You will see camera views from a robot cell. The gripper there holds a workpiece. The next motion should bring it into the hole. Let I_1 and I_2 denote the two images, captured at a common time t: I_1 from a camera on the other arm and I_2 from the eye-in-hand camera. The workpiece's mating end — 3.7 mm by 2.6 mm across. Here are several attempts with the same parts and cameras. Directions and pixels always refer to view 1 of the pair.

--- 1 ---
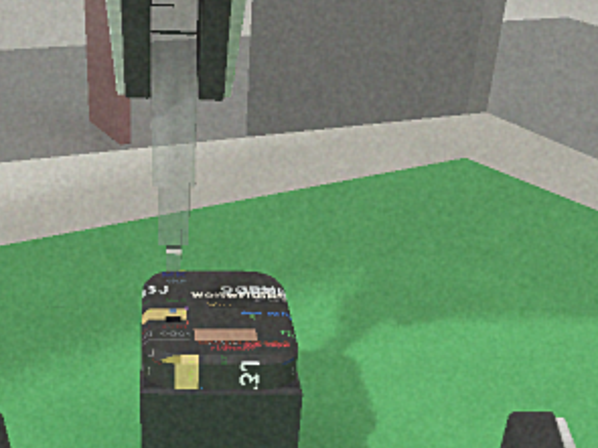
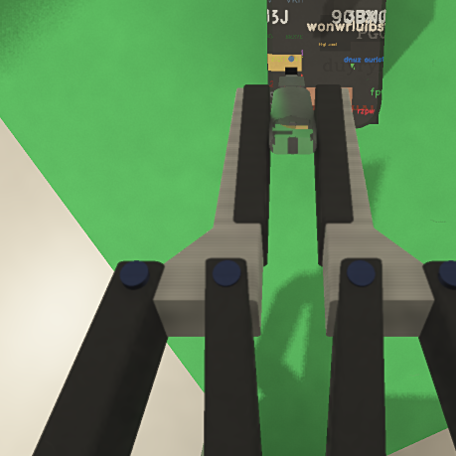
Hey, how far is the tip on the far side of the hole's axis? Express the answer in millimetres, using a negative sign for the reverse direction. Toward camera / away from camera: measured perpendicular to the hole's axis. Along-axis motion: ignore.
0.0
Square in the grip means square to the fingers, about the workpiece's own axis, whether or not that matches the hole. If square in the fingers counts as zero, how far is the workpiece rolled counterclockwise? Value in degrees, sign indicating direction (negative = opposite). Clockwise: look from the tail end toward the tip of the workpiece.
0
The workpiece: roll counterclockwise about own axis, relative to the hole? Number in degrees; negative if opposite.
0
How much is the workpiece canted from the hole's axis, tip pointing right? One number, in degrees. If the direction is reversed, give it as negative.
0
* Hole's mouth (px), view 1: [173, 319]

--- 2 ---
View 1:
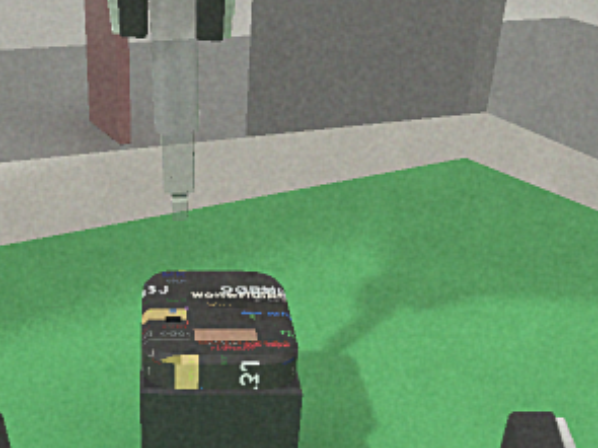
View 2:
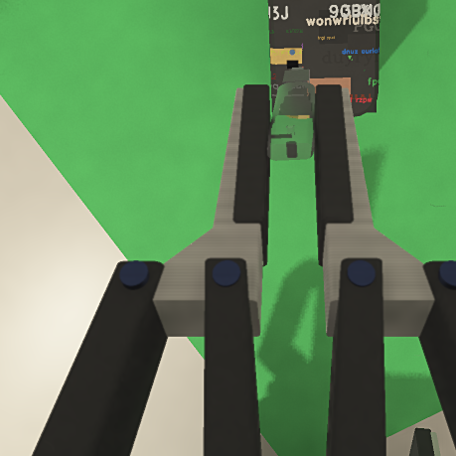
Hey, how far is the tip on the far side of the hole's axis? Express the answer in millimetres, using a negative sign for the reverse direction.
2.1
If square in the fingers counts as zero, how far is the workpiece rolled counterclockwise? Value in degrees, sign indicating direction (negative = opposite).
4
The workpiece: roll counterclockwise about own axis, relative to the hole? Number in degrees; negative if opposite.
2
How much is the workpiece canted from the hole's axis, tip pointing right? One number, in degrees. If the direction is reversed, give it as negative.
2
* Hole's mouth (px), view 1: [173, 319]

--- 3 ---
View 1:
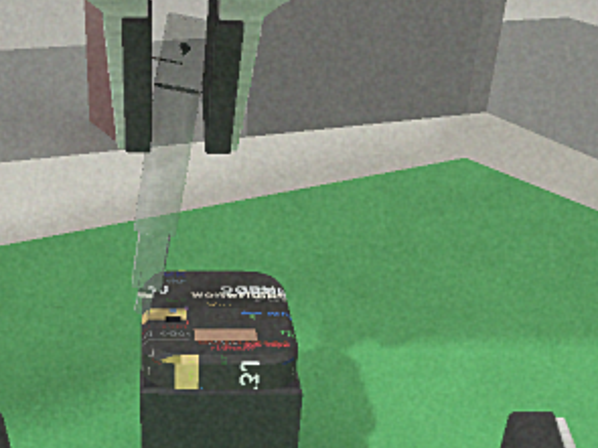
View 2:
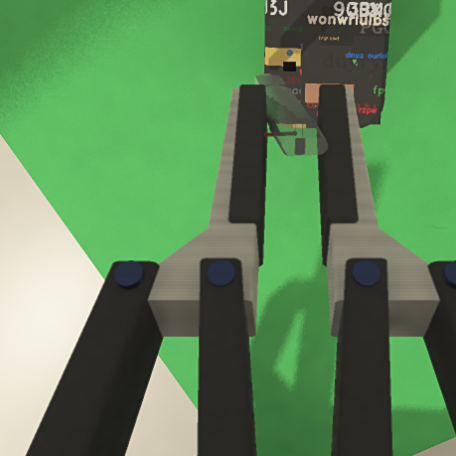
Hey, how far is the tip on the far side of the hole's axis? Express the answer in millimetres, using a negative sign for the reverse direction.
-3.1
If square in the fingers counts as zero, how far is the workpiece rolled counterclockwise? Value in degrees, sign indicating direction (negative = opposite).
0
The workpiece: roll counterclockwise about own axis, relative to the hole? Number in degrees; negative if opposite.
1
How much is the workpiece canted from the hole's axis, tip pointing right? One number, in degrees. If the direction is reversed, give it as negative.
-9
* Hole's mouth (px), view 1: [173, 319]

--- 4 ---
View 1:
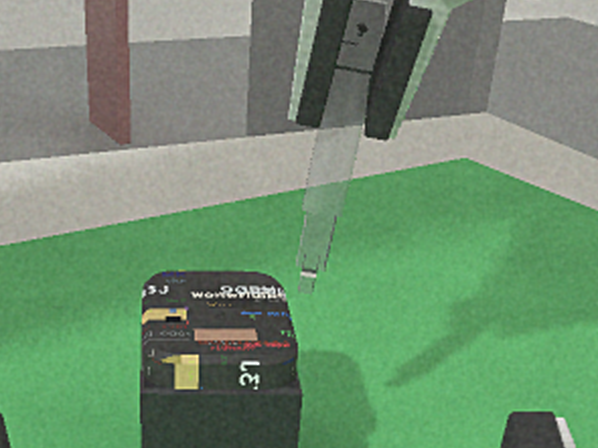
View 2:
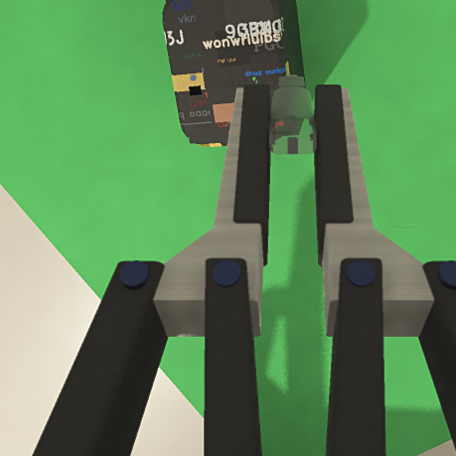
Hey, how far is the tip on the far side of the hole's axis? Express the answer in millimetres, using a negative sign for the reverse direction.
5.2
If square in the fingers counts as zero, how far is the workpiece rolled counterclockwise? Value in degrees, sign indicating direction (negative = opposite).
0
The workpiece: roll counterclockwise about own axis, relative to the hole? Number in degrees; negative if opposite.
-7
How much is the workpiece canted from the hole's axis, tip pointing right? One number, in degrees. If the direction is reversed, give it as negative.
-7
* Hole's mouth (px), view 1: [173, 319]

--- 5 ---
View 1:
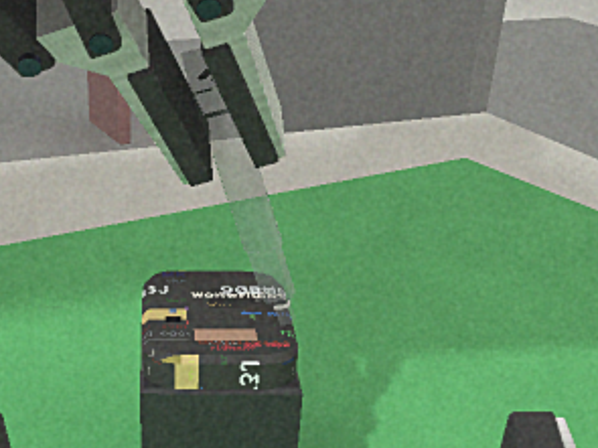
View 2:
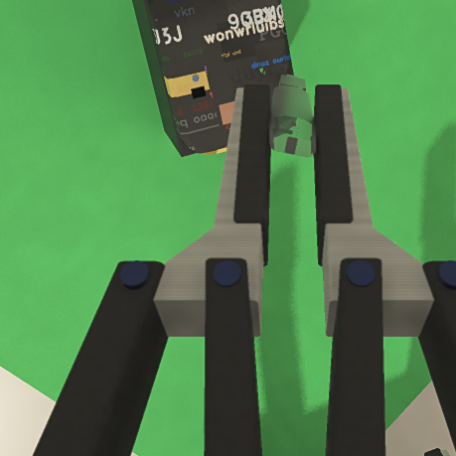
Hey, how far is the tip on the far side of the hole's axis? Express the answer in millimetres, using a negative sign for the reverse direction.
-0.3
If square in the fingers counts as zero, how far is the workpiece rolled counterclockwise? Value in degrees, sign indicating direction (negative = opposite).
-12
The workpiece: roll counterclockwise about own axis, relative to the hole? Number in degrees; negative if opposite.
-22
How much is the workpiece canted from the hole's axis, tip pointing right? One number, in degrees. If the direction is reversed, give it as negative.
20
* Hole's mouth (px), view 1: [173, 319]
